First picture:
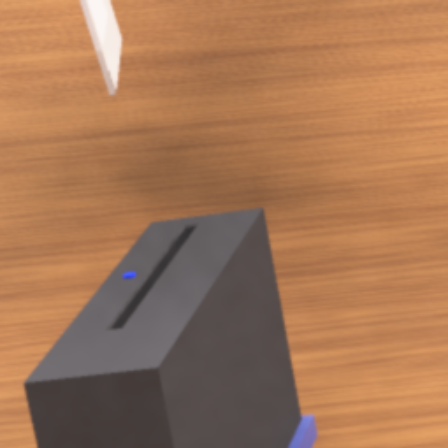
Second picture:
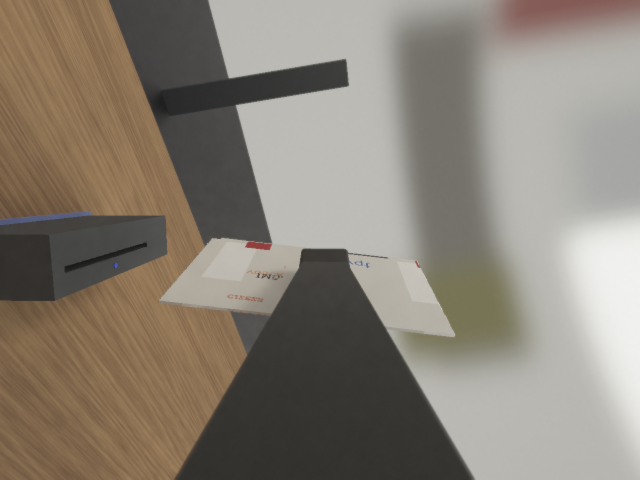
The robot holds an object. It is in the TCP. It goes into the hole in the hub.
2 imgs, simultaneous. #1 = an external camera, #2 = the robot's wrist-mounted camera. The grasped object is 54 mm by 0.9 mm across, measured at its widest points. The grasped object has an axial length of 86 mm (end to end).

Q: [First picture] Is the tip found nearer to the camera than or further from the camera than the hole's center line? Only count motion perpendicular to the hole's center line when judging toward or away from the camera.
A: further
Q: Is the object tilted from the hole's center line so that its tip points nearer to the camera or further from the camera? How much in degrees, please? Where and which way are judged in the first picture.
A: 2 degrees nearer
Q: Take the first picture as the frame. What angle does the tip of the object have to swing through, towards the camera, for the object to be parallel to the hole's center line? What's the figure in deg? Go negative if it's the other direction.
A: -2
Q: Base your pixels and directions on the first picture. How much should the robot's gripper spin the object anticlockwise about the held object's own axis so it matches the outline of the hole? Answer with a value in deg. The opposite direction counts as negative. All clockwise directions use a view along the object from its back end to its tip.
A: -13
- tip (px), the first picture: (116, 66)
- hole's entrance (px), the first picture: (154, 273)
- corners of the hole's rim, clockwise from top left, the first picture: (184, 226), (195, 225), (121, 327), (108, 328)
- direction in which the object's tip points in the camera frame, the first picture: [0.29, 0.91, 0.28]
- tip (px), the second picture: (190, 263)
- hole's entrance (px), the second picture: (114, 254)
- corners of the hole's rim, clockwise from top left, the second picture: (65, 266), (146, 242), (147, 246), (66, 272)
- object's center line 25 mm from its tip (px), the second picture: (261, 272)
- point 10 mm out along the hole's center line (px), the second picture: (140, 254)
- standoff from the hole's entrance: 31.3 mm
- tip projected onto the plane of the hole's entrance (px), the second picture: (102, 263)
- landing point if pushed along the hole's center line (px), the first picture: (154, 260)
